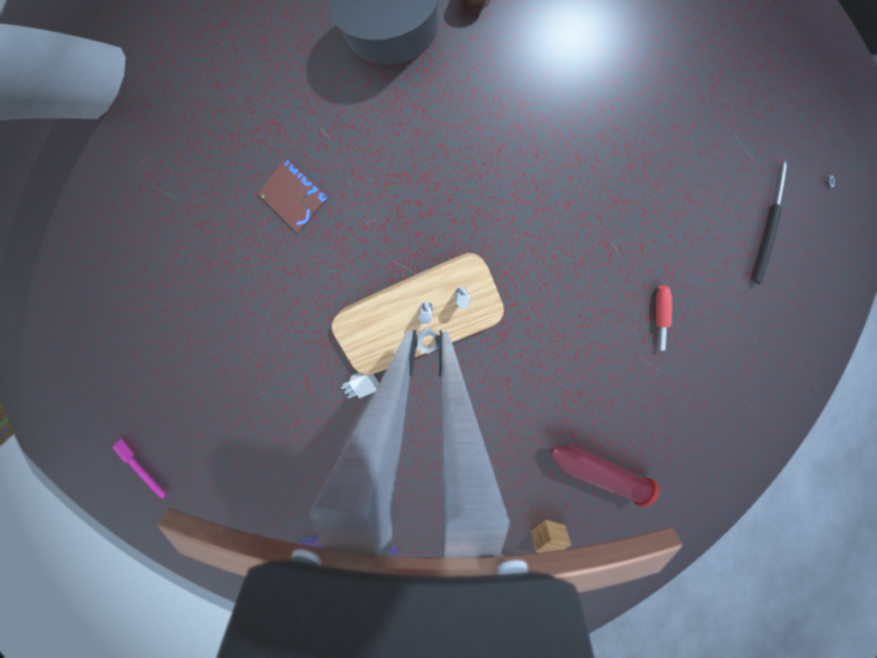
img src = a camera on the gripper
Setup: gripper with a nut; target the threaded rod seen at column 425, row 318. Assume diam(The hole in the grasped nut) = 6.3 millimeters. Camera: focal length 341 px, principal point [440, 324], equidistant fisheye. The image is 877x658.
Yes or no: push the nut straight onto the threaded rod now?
No. Tilt the nut's back end 15° left and 4° farther from the camera, pivoting on its leading end. Shift the nut 1.1 mm left and 8.0 mm closer to the camera. Then slide it straight on.

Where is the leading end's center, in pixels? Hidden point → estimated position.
[425, 338]

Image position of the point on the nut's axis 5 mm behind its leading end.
[428, 342]

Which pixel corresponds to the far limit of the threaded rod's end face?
[424, 324]

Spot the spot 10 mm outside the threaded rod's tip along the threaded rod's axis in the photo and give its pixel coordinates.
[424, 326]

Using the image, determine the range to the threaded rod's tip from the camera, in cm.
15.3 cm

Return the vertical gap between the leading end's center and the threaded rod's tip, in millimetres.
3.7

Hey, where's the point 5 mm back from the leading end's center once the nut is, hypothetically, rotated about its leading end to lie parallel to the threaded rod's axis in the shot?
[425, 342]

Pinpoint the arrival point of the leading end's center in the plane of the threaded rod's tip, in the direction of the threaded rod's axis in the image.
[426, 334]

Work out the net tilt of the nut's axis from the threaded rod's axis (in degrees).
15
